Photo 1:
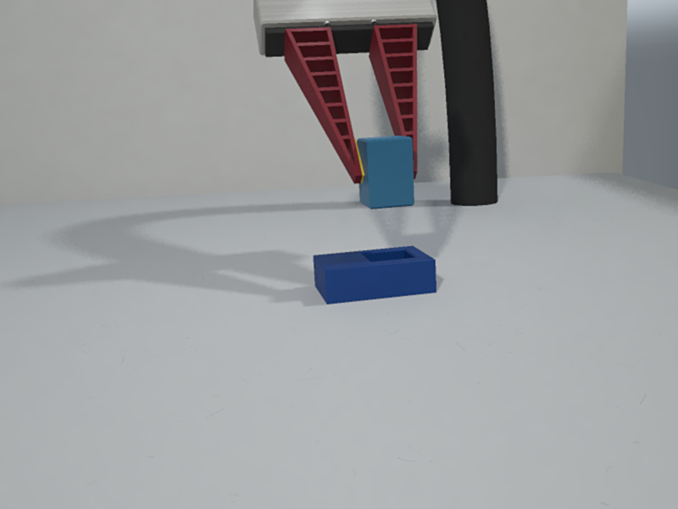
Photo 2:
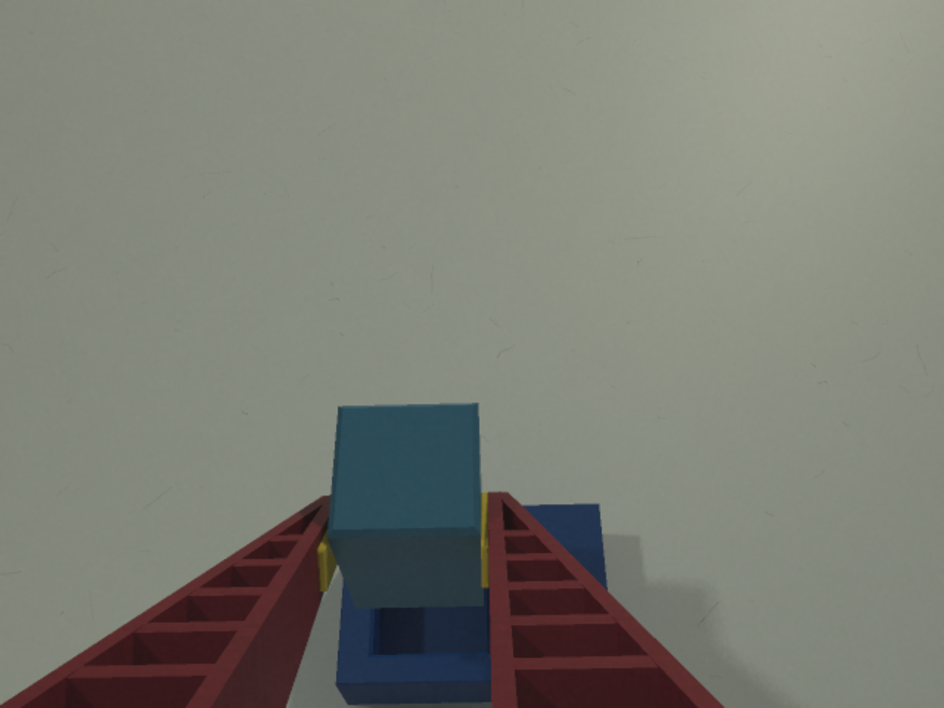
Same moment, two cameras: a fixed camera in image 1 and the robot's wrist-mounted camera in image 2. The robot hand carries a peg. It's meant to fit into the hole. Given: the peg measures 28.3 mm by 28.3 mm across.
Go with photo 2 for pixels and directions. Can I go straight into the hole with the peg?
Yes. It's lined up and straight, so push it straight in.
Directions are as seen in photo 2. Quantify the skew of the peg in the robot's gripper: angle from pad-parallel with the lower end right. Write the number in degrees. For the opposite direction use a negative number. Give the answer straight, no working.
0.0
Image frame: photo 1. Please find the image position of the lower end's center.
[386, 204]
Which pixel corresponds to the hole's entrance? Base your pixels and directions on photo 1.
[388, 254]
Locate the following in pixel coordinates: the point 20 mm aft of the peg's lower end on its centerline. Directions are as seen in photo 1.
[385, 173]
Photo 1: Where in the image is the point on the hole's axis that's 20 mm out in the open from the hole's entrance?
[387, 224]
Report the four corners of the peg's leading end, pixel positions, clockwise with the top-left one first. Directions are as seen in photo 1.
[362, 204], [400, 200], [412, 205], [371, 209]
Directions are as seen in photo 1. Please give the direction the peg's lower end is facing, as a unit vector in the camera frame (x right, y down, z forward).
[0.06, 0.97, 0.22]
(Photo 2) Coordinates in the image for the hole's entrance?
[430, 596]
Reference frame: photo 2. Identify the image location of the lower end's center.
[421, 548]
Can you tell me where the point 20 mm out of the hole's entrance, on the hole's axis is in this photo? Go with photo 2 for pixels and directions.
[425, 568]
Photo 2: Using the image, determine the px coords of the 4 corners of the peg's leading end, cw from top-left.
[368, 497], [476, 495], [478, 602], [362, 604]
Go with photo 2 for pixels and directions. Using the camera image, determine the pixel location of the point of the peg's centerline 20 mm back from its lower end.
[414, 512]
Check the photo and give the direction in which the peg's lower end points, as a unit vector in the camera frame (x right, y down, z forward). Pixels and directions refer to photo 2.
[0.03, 0.56, 0.83]
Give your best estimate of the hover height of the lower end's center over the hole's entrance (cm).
3.24
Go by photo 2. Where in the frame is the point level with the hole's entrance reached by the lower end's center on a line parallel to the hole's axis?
[430, 595]
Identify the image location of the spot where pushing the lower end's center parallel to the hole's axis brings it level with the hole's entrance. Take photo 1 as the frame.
[388, 254]
